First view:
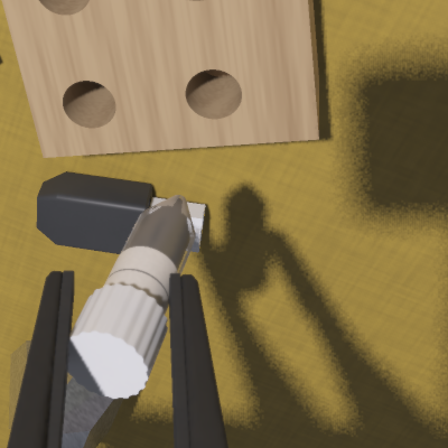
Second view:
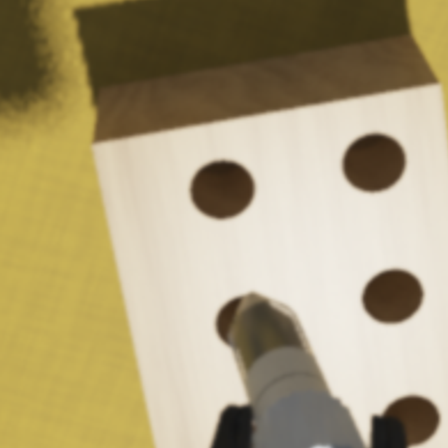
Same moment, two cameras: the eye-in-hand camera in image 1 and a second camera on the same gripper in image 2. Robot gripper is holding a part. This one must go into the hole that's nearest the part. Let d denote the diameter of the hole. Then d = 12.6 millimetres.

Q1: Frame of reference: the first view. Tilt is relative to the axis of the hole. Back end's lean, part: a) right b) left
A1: b
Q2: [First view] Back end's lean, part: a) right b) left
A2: b
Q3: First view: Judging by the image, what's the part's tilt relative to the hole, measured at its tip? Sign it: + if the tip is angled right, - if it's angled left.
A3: 8°
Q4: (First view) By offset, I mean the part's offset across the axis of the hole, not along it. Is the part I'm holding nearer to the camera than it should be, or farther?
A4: It's farther than it should be.
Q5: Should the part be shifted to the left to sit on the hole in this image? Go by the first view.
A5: No
